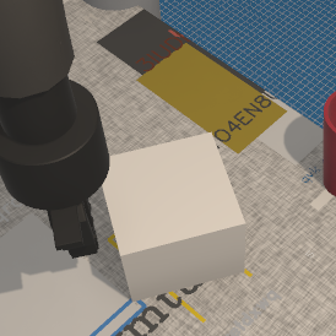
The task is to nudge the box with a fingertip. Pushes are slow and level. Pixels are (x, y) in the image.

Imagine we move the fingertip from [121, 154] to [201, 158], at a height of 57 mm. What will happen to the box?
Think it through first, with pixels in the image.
In the image, it goes mostly right.
The center of mass is at [171, 217]. Projected to the push's height, it's at [170, 204].
The push's line passes above the center of mass.
Pushing right, above the center of mass, turns it clockwise.
Answer: It slides, and turns clockwise by about 15° (seen from above).
